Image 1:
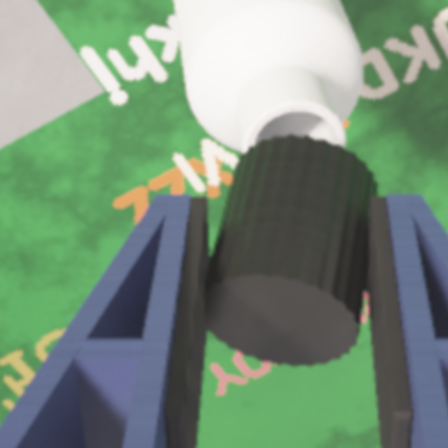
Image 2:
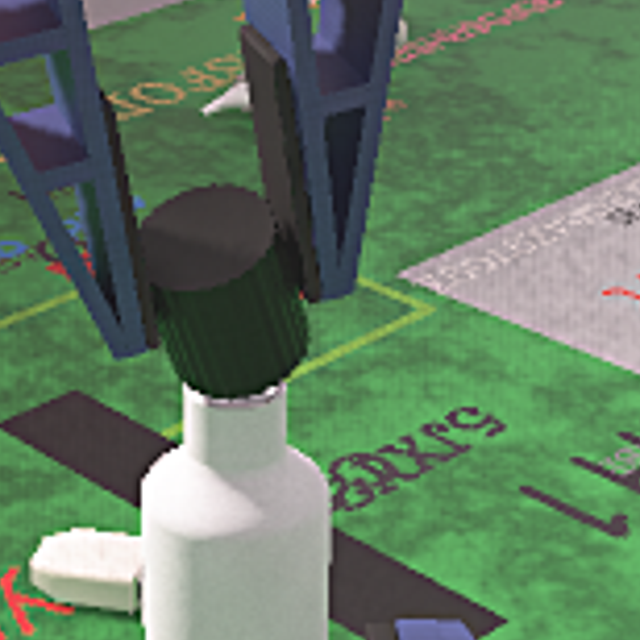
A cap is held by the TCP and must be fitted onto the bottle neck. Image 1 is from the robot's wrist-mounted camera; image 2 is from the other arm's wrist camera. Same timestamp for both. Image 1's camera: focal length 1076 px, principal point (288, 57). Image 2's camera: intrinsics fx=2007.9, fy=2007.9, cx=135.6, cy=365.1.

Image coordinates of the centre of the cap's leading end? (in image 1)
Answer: (306, 184)
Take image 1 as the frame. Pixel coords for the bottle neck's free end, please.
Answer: (295, 146)
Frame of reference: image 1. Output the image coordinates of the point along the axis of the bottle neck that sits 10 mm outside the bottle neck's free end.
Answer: (306, 188)
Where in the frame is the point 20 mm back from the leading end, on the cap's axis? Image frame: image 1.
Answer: (281, 307)
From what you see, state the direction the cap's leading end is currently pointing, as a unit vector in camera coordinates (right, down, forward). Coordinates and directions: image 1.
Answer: [0.17, -0.69, 0.70]
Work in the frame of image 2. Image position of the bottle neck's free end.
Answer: (234, 383)
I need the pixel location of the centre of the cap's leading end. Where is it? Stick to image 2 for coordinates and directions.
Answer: (240, 345)
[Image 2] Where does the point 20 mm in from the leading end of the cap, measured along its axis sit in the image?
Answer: (206, 248)
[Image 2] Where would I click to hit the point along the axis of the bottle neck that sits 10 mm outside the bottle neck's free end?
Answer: (234, 321)
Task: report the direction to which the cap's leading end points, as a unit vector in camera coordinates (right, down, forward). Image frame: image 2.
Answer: [0.27, 0.65, 0.71]
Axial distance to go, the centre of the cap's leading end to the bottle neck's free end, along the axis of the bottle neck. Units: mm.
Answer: 6.9 mm
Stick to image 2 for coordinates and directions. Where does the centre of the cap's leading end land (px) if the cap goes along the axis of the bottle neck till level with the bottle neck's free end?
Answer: (240, 388)
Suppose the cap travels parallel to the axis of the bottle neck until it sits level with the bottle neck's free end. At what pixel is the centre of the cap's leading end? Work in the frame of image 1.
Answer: (297, 155)
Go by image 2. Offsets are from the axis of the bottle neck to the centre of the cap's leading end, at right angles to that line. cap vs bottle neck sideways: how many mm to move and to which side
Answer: 0.9 mm, left
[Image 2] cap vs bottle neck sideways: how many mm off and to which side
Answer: 0.9 mm, right
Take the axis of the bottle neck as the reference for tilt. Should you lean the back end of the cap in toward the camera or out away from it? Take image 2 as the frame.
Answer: away
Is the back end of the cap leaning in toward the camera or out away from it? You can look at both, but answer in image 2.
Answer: toward
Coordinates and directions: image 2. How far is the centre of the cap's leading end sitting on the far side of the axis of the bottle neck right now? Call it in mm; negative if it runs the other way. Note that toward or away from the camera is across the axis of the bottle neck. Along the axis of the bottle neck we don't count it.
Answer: -1.4
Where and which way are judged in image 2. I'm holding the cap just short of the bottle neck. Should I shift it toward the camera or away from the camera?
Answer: I should shift it away from the camera.
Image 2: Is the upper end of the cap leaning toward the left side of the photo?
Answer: Yes
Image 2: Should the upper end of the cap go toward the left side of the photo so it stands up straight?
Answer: No
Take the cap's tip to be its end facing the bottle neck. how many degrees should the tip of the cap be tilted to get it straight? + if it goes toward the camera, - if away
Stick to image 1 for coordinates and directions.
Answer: -10°
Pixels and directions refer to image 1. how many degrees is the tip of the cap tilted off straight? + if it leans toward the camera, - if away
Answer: +10°
